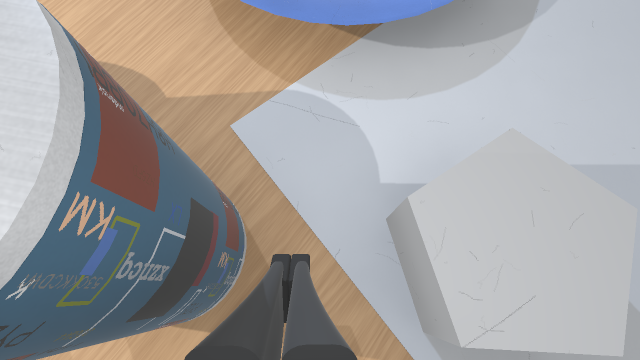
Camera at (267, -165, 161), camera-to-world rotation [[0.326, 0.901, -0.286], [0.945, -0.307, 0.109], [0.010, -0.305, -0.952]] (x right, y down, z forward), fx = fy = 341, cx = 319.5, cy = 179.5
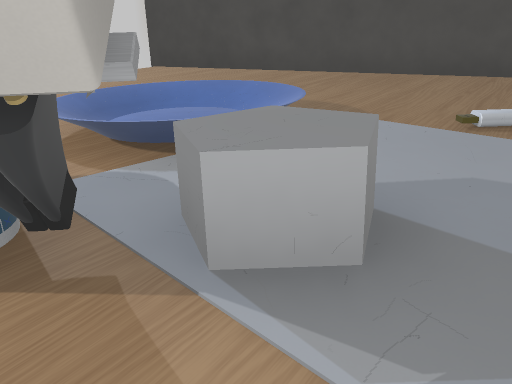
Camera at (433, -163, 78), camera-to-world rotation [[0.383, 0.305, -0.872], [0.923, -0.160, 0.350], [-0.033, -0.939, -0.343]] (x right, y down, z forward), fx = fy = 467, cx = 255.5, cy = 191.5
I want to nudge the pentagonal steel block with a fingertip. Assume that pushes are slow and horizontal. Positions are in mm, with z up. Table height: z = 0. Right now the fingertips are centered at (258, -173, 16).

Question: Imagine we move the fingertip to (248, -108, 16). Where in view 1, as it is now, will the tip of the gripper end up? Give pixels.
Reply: (426, 202)

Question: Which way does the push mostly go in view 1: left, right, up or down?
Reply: right

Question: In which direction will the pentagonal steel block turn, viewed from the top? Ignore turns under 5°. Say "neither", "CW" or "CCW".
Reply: CW
